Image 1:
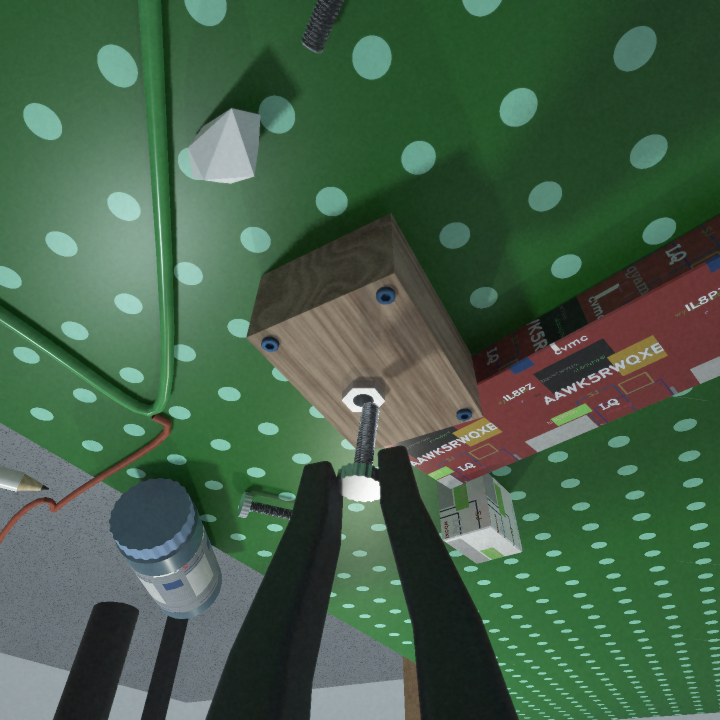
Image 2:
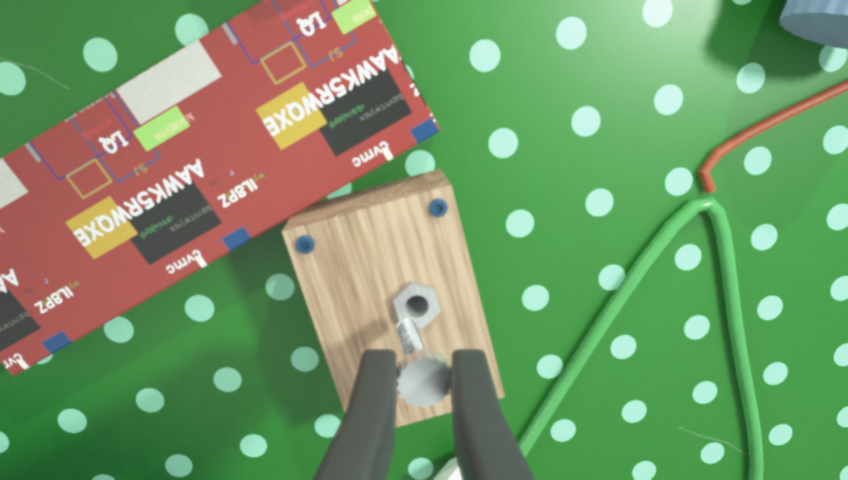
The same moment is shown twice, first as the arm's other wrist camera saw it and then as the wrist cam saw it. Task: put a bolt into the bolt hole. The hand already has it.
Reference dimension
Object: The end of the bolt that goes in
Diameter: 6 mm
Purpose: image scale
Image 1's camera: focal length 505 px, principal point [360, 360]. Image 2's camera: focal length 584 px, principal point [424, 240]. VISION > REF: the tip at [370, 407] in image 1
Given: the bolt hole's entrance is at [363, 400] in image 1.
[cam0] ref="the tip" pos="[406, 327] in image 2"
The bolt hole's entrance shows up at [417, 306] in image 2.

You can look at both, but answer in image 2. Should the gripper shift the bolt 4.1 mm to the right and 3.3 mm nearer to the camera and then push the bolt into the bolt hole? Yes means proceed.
No. Swing the bolt's rear end 5 deg to the left and 3 deg nearer to the camera, pivoting on its tip. Then make that move, and guide it straight in.
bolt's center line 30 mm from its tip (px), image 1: [360, 486]
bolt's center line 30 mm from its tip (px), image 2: [424, 381]
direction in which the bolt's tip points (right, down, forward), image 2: [-0.18, -0.31, 0.93]
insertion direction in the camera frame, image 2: [-0.08, -0.27, 0.96]
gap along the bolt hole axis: 6.7 mm
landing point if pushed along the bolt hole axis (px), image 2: [405, 318]
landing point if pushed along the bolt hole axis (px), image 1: [370, 392]
